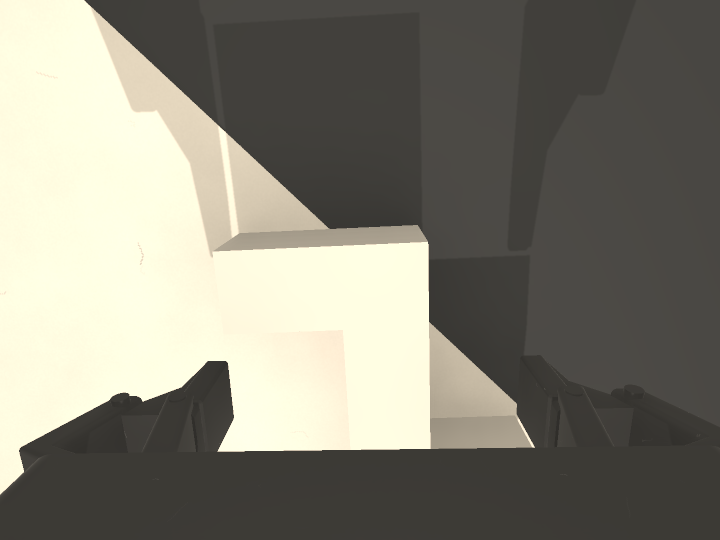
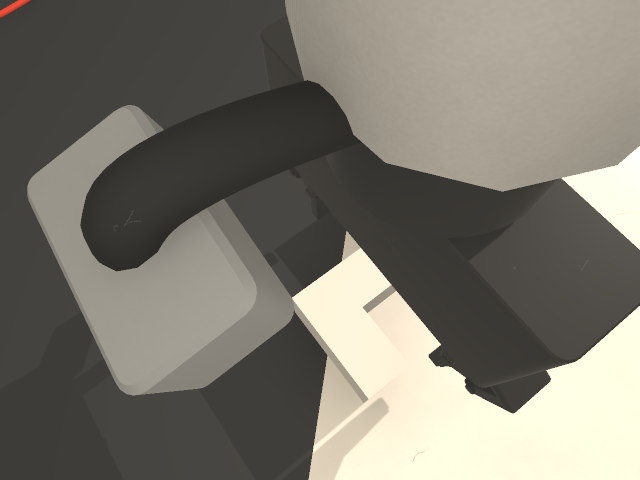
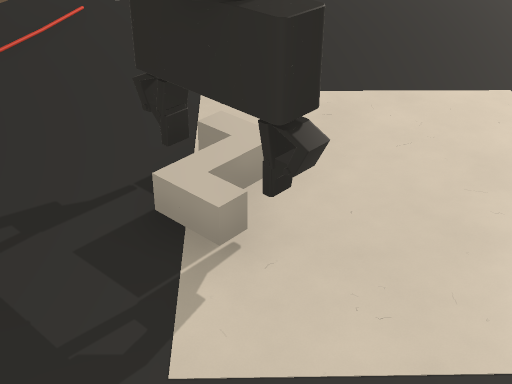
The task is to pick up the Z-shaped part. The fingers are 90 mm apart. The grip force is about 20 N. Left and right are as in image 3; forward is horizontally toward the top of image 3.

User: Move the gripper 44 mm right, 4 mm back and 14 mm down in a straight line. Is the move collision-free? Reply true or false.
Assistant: false
